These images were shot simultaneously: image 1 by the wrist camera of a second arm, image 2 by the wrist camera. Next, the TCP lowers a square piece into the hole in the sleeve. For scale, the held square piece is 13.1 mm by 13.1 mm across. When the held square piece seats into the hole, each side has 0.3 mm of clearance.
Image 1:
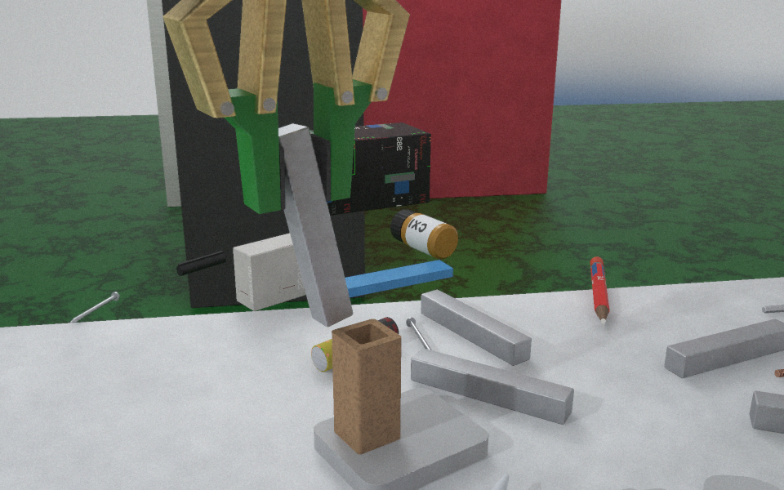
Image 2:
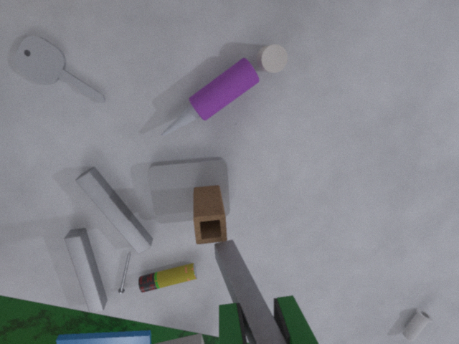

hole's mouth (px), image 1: (366, 333)
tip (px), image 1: (333, 316)
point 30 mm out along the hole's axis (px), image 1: (365, 264)
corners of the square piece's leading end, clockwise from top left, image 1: (313, 318), (338, 306), (352, 315), (327, 327)
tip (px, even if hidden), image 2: (224, 248)
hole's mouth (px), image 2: (210, 229)
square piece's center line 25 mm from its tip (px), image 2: (236, 275)
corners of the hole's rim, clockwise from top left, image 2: (199, 221), (220, 219), (221, 237), (201, 239)
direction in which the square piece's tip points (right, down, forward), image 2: [-0.30, -0.39, 0.87]
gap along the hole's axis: 4.4 mm
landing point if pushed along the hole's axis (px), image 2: (223, 244)
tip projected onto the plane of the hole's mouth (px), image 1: (333, 326)
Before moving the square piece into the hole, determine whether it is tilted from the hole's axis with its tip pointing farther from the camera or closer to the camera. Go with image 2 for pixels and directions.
closer
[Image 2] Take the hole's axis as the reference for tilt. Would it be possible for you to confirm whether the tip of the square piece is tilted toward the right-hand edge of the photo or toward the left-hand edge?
It is tilted toward the left-hand edge.
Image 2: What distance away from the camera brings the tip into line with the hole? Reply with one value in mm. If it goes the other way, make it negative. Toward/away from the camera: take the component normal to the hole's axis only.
-13.3
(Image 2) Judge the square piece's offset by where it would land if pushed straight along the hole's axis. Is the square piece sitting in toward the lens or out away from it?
out
